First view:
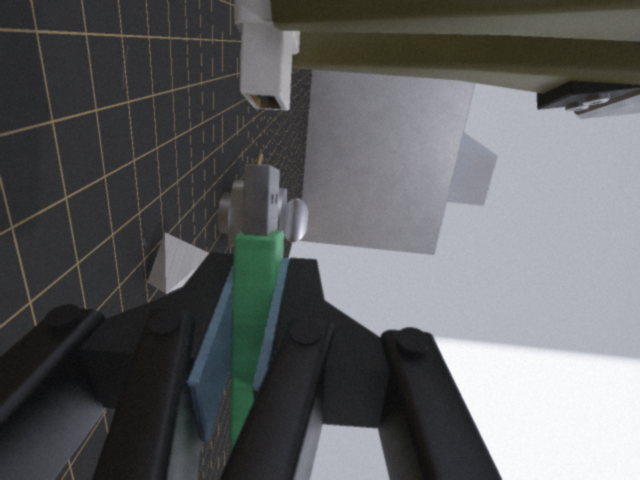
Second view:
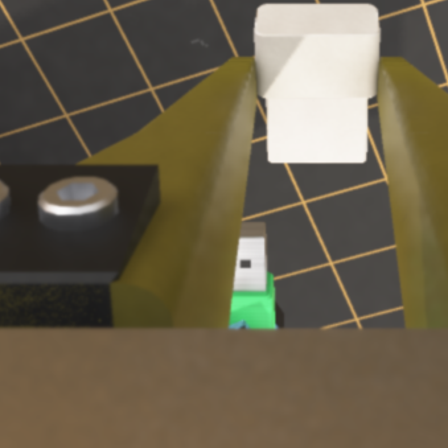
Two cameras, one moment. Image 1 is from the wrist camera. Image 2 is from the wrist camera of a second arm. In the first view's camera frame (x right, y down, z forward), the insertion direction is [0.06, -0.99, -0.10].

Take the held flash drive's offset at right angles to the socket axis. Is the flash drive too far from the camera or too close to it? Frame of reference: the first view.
Too close to the camera, by 15.1 mm.
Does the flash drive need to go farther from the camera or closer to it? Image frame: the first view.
Farther from the camera, by 15.1 mm.
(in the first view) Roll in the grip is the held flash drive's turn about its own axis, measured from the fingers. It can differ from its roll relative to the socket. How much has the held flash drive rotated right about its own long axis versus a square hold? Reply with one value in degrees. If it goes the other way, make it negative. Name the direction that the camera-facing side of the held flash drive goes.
0
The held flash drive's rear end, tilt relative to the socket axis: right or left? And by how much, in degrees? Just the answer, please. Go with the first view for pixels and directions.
right, 1°
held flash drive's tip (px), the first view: x=263, y=166
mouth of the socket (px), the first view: x=266, y=102
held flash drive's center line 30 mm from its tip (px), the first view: x=257, y=327
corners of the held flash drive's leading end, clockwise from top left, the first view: x=243, y=163, x=270, y=164, x=279, y=169, x=257, y=168
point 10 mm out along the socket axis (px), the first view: x=264, y=149
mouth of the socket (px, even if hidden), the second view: x=317, y=149
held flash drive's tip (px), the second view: x=229, y=229
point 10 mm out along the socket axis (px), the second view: x=317, y=198
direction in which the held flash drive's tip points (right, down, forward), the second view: [0.00, -0.89, -0.46]
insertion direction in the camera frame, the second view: [0.00, -0.89, -0.47]
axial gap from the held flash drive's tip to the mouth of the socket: 14.6 mm
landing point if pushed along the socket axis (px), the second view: x=225, y=157
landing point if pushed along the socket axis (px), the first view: x=266, y=83
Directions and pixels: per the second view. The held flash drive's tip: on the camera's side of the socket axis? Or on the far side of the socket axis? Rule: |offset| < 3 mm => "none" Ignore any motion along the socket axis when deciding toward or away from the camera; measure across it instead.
none
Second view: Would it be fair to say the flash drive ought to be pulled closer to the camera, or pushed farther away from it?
pushed
